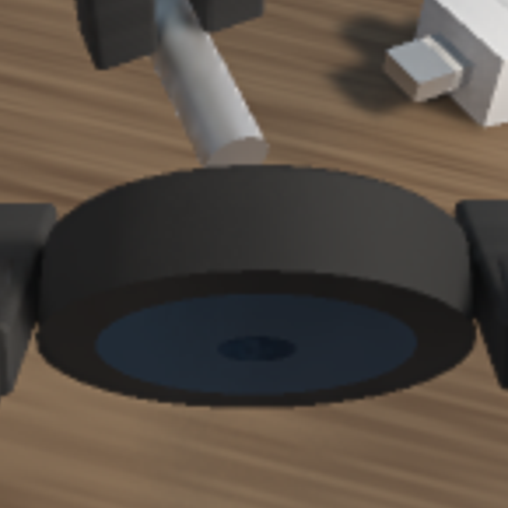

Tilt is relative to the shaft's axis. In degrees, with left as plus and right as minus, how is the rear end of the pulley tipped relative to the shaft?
+24°
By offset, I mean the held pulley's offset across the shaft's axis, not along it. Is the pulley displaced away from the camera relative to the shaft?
No
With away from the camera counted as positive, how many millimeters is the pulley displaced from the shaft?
-4 mm
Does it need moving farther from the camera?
Yes.
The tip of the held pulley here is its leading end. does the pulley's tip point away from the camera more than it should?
no
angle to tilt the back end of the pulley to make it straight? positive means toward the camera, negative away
+4°
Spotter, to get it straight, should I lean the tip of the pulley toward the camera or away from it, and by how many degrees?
Away from the camera, 4°
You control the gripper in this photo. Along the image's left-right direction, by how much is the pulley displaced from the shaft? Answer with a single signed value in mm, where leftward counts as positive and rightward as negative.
+3 mm
